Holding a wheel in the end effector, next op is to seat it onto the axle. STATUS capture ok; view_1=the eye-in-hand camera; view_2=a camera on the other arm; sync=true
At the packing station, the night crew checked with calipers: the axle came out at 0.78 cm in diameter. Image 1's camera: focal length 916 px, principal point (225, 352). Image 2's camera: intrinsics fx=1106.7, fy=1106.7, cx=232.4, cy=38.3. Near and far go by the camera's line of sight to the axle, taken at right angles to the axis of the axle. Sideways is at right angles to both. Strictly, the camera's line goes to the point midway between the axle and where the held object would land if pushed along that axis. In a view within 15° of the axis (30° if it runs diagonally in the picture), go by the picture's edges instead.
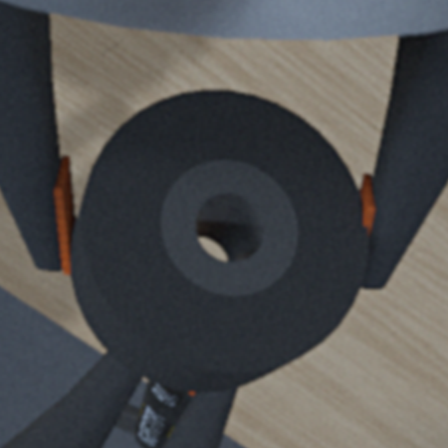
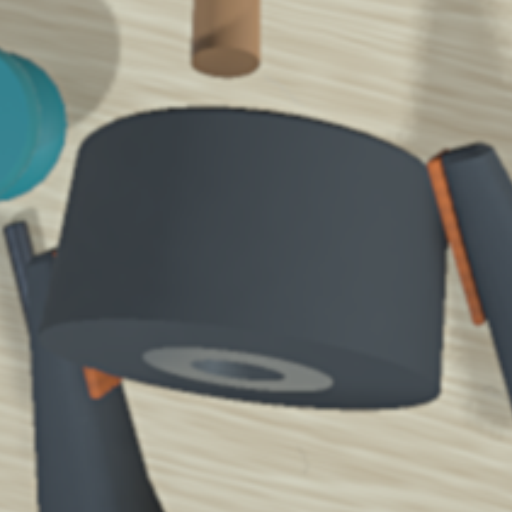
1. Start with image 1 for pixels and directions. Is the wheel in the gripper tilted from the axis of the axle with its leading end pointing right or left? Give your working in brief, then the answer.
Leading end at (198, 267)
10 mm back along its center line: (213, 248)
If it were straight, that would be at (206, 245)
The difference has a component of 8.1 px right
At about 7.1 px/mm, that's 8.1 / 7.1 = 1.1 mm
Its rear end leans asin(1.1 / 10) = 6° that way, so its leading end points left
Final answer: Left
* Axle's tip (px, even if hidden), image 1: (213, 302)
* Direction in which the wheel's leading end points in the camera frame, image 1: [-0.24, 0.18, 0.95]
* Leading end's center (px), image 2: (262, 178)
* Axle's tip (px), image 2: (225, 63)
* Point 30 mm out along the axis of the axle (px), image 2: (218, 337)
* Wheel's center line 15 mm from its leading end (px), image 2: (243, 321)
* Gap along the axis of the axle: 13.6 mm
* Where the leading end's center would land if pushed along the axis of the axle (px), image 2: (263, 62)
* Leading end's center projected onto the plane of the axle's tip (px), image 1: (190, 292)
